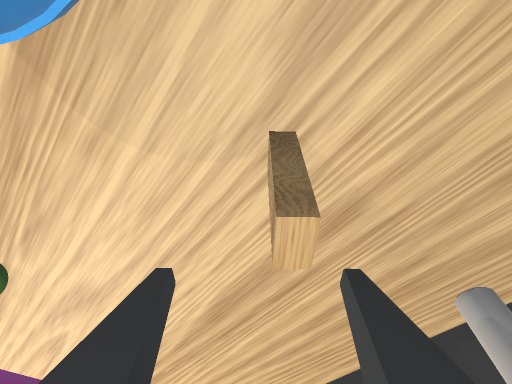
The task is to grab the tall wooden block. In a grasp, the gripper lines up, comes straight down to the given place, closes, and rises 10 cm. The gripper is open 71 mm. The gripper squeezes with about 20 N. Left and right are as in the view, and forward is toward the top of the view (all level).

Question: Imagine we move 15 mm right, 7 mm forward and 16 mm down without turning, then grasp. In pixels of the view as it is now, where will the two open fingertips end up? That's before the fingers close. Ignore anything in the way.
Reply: [213, 237] and [369, 238]

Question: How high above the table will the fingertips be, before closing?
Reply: 90 mm

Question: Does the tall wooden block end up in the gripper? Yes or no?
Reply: Yes
